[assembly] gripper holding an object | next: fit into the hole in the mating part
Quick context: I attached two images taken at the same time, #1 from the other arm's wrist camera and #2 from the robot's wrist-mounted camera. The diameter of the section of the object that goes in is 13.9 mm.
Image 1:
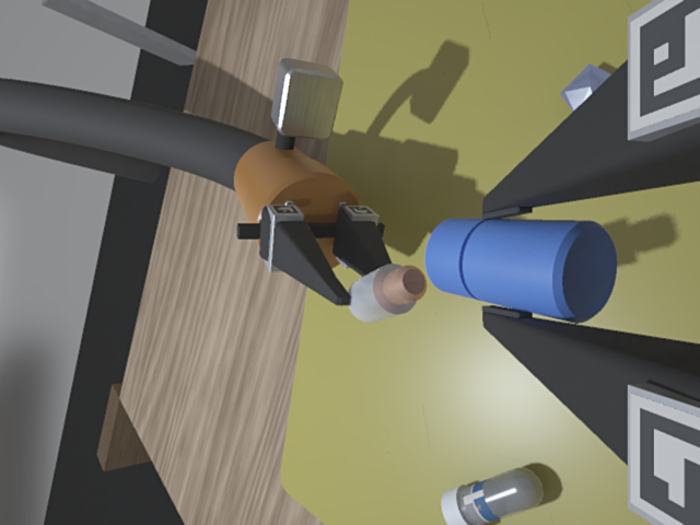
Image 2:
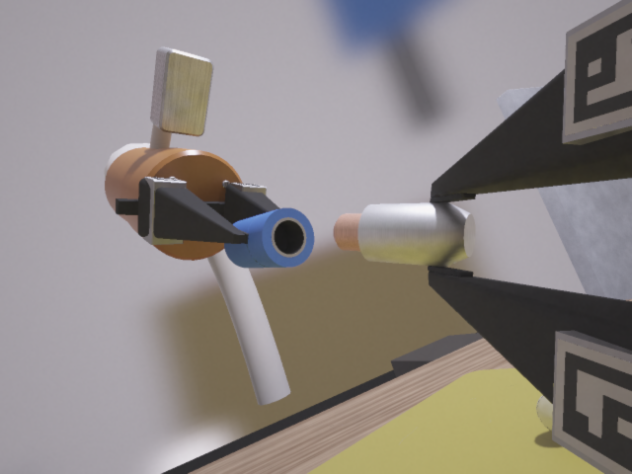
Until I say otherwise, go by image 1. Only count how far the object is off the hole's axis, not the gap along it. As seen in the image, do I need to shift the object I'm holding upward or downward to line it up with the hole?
upward

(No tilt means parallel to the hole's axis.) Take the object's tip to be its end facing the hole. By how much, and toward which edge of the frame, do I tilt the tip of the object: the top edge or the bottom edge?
18.8° toward the bottom edge

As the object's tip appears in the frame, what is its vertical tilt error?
Tip tilted up

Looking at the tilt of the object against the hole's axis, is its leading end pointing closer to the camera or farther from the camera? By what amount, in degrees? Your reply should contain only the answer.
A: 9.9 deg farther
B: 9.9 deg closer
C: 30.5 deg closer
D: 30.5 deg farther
B
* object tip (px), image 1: [413, 281]
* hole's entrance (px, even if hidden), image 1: [454, 255]
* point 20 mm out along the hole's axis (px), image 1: [416, 251]
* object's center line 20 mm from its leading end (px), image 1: [389, 291]
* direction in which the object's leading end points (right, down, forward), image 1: [0.38, -0.24, -0.89]
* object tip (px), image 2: [340, 232]
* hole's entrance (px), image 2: [289, 237]
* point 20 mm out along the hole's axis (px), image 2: [315, 233]
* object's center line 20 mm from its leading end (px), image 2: [387, 233]
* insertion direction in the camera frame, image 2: [-0.54, 0.08, 0.84]
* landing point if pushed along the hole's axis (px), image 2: [312, 236]
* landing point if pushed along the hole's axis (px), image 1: [451, 290]

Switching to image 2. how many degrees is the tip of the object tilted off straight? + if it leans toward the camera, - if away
+19.5°

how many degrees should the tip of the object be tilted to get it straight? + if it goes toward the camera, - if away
-19.5°
